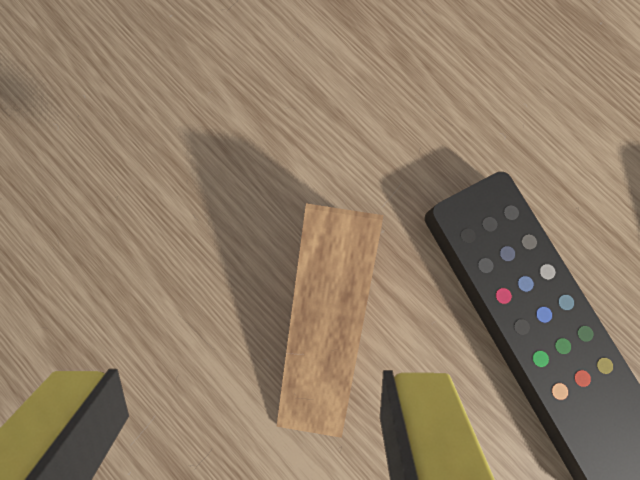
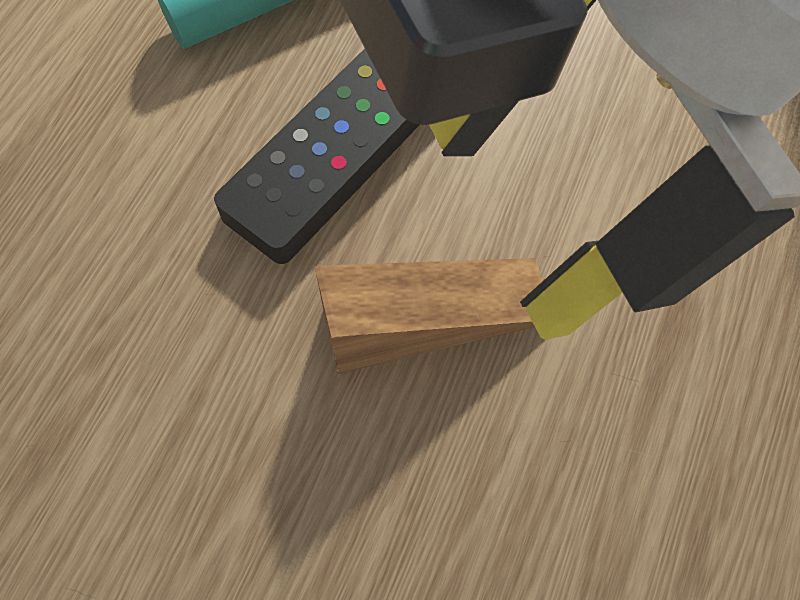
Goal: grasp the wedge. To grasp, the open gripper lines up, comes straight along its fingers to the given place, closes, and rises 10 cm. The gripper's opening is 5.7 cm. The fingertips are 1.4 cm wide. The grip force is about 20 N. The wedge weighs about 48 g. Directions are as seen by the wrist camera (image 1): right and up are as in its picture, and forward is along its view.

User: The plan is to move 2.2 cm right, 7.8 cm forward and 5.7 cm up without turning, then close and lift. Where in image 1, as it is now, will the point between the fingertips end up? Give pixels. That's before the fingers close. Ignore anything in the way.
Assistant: (335, 185)

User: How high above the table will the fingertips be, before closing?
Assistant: 4.1 cm

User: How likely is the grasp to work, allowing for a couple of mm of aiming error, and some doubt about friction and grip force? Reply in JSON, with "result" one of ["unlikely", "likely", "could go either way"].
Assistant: {"result": "unlikely"}
